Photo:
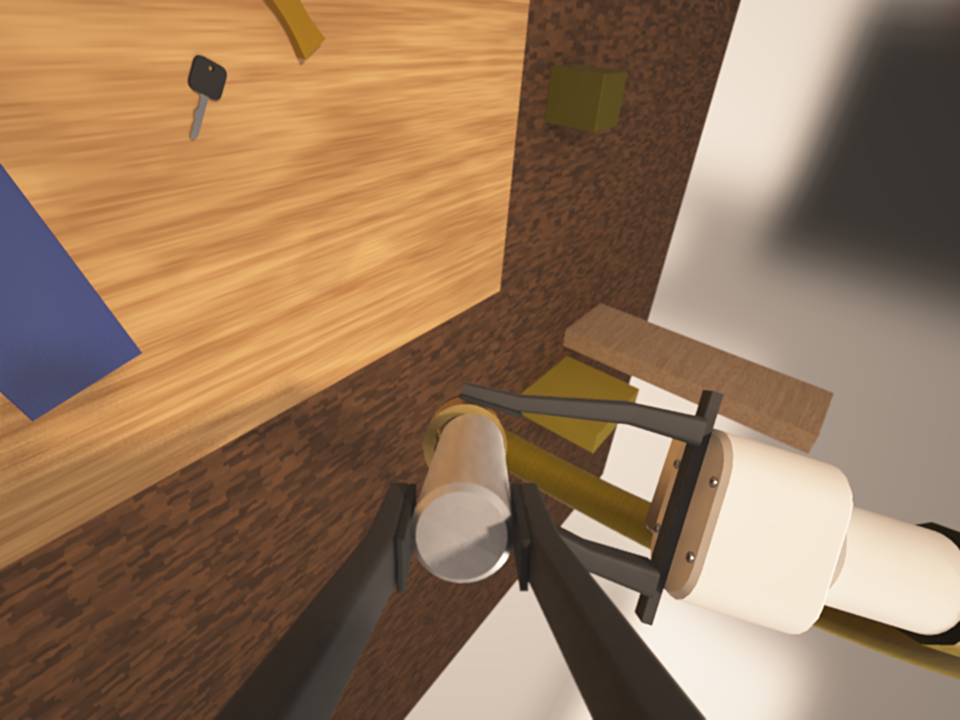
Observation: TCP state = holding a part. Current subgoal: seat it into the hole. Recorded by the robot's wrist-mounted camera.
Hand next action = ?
Tilt the part's back end 2° to the right and 5° toward the top of the picture, pivoting on its leading end. Move the part 2.7 mm to the left and 2.1 mm toward the bottom of the picture. Then slide it straight in.
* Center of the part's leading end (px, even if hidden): (471, 444)
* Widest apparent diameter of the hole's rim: 63 px
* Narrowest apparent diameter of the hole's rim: 62 px
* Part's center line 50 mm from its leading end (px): (467, 484)
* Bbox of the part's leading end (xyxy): [444, 417, 498, 470]
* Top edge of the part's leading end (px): (471, 417)
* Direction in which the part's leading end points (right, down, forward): [0.01, -0.10, 0.99]
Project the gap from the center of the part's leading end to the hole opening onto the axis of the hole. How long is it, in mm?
Hard to tell when looking along the axis: probably 0 to 19 mm. A look from the side would settle it.
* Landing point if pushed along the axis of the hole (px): (471, 441)
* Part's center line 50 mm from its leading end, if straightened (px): (473, 469)
